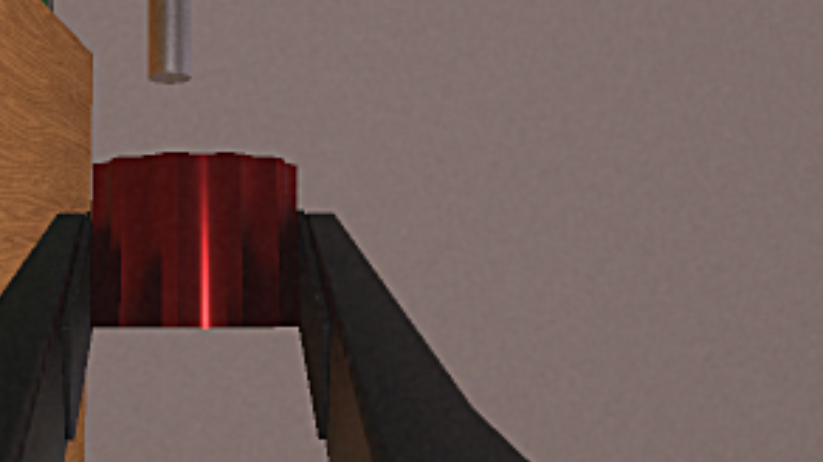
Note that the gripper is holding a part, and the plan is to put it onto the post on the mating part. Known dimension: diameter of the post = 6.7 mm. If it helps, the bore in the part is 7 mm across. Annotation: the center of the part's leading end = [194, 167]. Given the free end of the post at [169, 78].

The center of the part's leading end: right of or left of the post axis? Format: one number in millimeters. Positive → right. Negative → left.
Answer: 3.7
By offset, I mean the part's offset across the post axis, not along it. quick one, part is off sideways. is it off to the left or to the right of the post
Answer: to the right
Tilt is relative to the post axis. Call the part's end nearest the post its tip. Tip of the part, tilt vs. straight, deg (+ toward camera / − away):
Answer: 2°
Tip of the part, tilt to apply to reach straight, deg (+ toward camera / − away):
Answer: -2°
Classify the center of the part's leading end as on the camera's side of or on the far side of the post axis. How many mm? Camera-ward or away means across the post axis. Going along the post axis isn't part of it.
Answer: 1.8 mm to the far side
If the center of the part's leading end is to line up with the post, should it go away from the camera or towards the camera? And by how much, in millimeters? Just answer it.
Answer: 1.8 mm towards
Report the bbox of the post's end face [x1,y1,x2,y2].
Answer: [147, 72, 191, 83]
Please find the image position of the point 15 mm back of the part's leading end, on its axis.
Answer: [194, 269]
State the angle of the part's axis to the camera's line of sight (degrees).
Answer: 82
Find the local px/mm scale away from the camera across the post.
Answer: 1.7
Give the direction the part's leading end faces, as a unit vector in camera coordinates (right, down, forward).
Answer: [-0.01, -0.97, 0.24]
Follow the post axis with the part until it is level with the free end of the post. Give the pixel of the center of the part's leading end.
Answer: [193, 81]
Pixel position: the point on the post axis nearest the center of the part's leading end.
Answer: [169, 165]
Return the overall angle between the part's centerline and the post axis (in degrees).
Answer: 2
